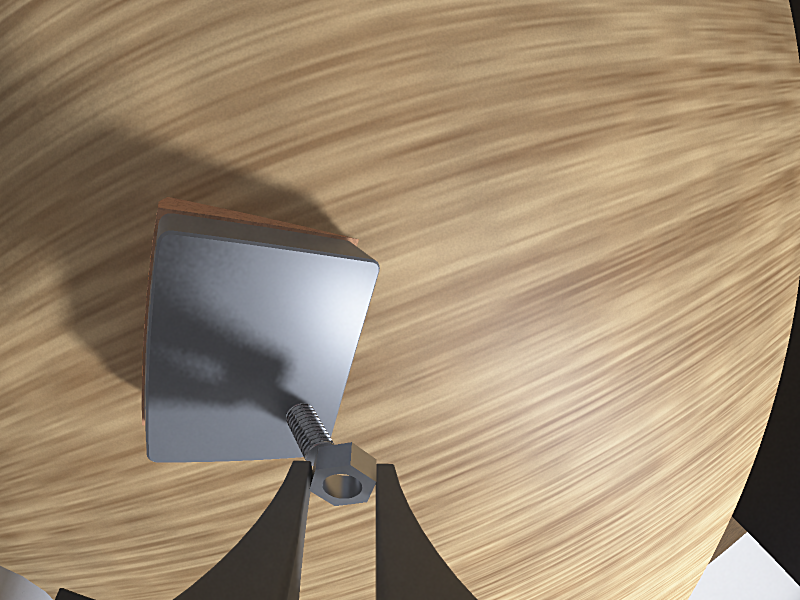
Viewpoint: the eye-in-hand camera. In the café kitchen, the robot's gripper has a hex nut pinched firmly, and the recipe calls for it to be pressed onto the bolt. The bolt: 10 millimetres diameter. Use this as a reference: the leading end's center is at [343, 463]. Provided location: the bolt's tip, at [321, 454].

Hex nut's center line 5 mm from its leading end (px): [342, 476]
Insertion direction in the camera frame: [-0.49, -0.40, 0.78]
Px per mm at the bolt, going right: 3.5
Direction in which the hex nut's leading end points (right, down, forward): [-0.04, -0.44, 0.90]
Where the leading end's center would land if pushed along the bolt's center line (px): [334, 448]
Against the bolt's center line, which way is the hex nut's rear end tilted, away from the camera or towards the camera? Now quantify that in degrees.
Towards, 8°
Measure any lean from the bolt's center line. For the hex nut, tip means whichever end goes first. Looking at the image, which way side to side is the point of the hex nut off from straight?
Right
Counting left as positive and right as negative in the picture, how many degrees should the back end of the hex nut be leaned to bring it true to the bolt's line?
-26°
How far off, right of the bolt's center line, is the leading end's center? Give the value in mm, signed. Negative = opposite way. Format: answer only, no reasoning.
+4.3
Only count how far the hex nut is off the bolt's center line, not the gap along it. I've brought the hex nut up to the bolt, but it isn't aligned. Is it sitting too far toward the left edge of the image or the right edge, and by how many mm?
The right edge, 4.3 mm
